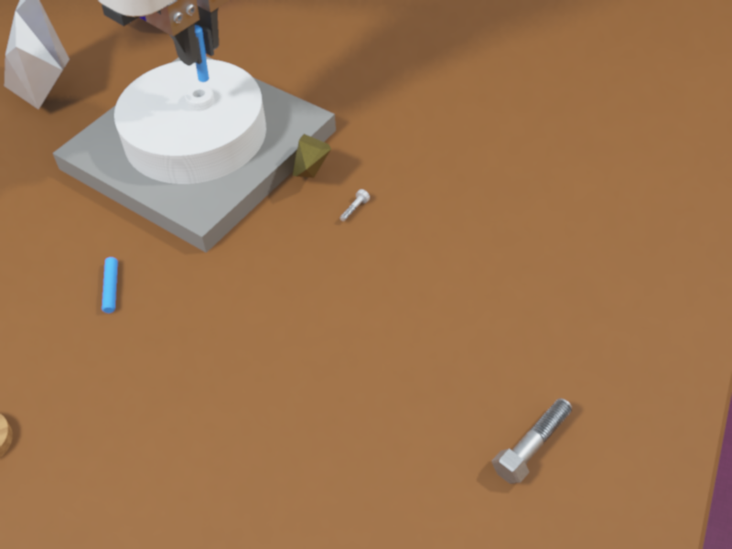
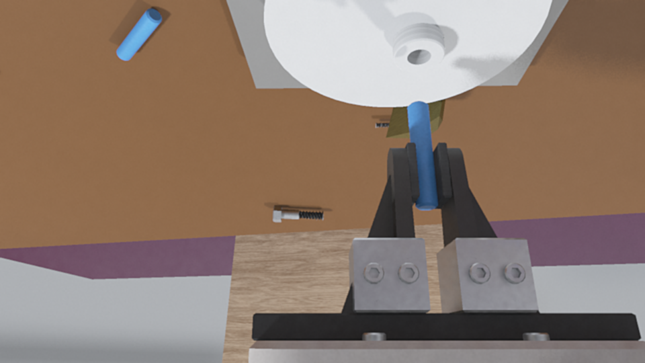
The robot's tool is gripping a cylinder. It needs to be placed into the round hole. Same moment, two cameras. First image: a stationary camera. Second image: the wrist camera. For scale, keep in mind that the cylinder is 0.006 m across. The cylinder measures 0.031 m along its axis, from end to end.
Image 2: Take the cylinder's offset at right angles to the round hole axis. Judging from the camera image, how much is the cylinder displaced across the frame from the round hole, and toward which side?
1.4 mm toward the left

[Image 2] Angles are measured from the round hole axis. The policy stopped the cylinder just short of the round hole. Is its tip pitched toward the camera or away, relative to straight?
Its tip is pitched toward the camera.

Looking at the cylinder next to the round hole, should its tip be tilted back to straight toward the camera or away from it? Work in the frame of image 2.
Its tip should be tilted back away from the camera.

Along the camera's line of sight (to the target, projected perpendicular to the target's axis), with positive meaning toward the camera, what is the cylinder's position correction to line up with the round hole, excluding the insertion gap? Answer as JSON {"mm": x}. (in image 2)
{"mm": 6.4}

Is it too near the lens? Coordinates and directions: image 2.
No

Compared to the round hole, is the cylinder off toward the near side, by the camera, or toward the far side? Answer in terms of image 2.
Toward the far side, 6.4 mm.
